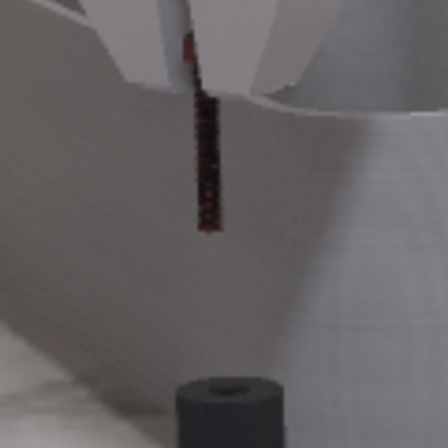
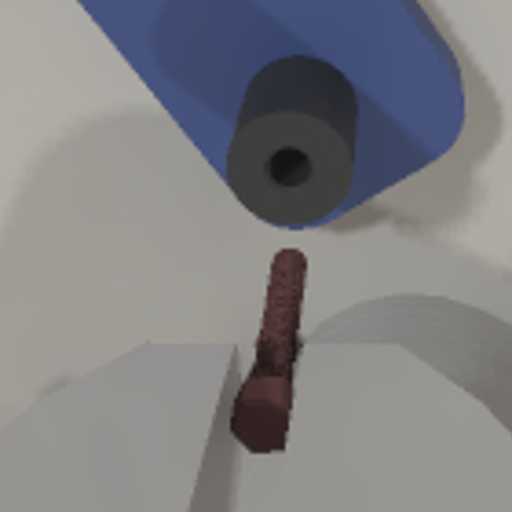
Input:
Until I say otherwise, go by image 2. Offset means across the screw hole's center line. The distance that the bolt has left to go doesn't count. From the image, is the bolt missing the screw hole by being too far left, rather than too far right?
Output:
No
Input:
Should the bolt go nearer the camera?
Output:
No
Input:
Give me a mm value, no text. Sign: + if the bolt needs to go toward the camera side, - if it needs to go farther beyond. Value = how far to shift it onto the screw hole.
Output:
-1.0
